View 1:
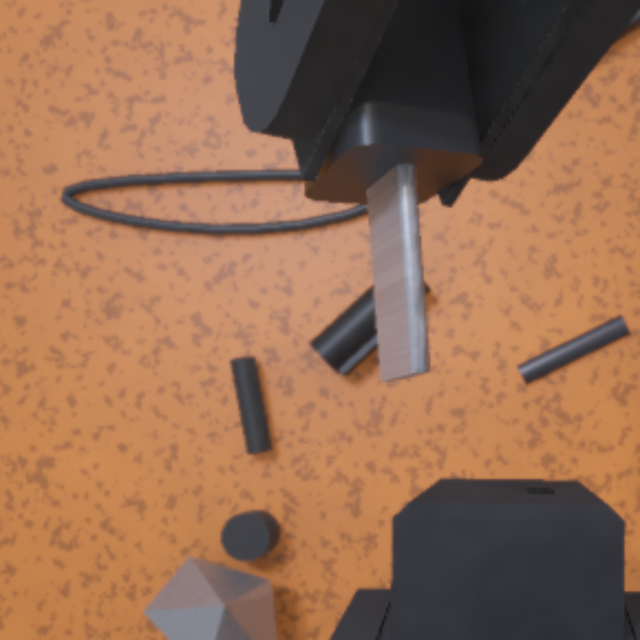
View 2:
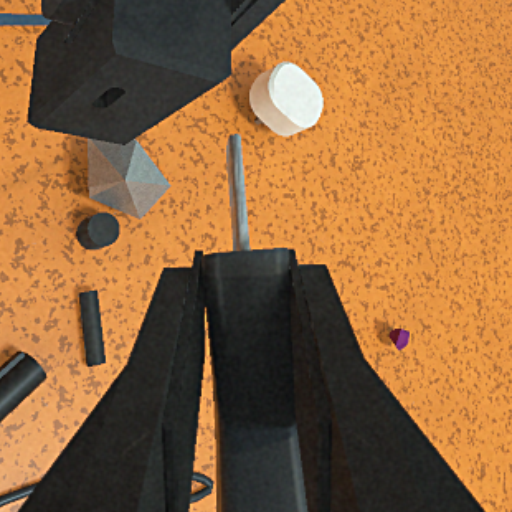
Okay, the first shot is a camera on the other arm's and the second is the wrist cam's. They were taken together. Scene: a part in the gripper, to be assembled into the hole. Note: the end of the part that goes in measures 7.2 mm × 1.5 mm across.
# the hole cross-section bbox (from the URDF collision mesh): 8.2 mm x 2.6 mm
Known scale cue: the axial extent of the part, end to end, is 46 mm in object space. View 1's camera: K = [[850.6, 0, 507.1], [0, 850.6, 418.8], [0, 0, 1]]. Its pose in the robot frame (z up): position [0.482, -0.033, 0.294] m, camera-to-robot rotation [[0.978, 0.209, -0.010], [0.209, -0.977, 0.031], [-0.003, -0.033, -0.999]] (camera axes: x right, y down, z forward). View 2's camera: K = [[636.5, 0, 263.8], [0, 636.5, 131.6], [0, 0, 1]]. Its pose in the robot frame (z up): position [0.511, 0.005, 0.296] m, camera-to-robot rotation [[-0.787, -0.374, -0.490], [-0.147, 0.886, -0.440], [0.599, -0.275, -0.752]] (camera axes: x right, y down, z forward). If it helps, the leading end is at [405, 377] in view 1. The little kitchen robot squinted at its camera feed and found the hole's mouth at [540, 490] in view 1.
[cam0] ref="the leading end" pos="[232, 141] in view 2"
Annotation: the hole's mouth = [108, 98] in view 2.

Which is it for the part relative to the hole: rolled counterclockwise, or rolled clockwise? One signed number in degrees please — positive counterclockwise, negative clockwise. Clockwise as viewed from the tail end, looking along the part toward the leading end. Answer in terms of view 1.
30
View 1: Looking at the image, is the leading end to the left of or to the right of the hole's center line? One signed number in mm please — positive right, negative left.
-11.4
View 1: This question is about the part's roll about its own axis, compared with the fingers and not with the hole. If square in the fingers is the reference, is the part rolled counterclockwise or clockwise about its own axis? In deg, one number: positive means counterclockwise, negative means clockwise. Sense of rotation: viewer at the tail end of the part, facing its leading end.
-5
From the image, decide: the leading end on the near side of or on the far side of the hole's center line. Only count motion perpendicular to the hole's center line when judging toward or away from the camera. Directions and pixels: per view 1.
Near side
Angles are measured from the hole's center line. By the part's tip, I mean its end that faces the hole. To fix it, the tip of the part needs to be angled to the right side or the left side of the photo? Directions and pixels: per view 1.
It needs to be angled to the left side.
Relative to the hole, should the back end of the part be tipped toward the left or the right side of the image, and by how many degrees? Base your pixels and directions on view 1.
Toward the right side, 5 degrees
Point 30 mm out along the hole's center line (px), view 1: [545, 170]
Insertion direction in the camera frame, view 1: [-0.01, 1.00, -0.01]
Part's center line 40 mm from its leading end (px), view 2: [259, 481]
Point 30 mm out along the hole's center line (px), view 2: [93, 311]
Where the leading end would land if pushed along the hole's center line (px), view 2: [232, 75]
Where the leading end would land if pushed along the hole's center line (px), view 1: [403, 505]
